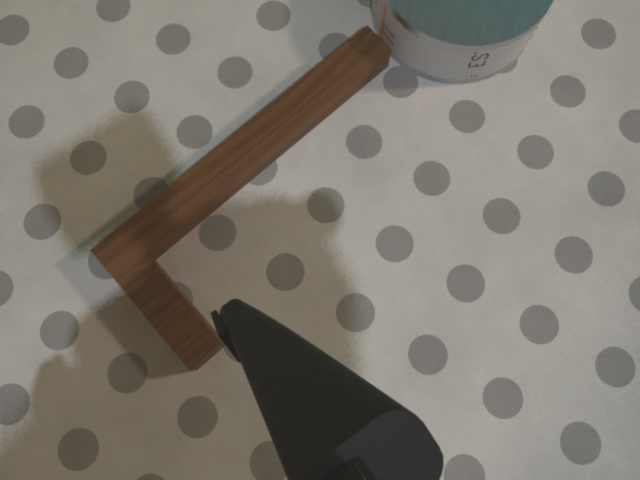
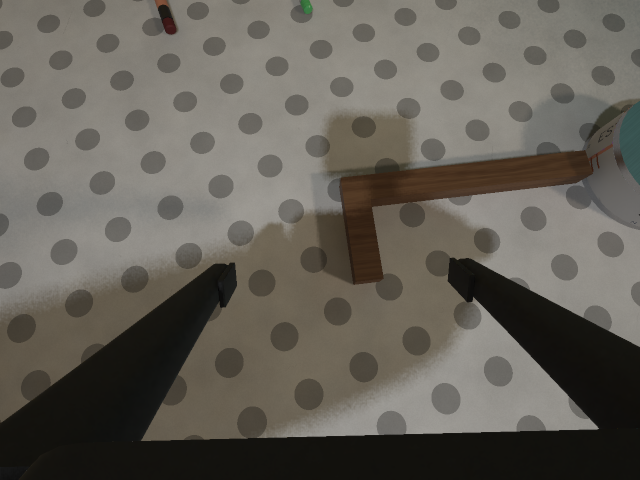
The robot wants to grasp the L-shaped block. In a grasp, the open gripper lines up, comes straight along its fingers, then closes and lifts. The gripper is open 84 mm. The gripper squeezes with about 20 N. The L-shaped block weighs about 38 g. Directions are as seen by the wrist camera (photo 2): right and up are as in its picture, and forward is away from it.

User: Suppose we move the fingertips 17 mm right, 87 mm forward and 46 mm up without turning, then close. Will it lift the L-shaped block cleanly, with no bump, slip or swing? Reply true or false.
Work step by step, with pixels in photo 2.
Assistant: Open fingertips: (294, 189) and (425, 187)
Their height above the table: 22 mm
Way in: clear.
Between the pads: nothing. They close 4 mm short of it.
Answer: false

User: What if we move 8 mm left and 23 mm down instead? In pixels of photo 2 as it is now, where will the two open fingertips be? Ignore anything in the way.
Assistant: (216, 333) and (428, 328)

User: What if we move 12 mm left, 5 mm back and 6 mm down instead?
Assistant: (202, 290) and (421, 285)

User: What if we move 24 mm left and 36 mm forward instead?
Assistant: (204, 267) and (373, 263)

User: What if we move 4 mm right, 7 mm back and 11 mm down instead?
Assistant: (242, 304) and (464, 300)
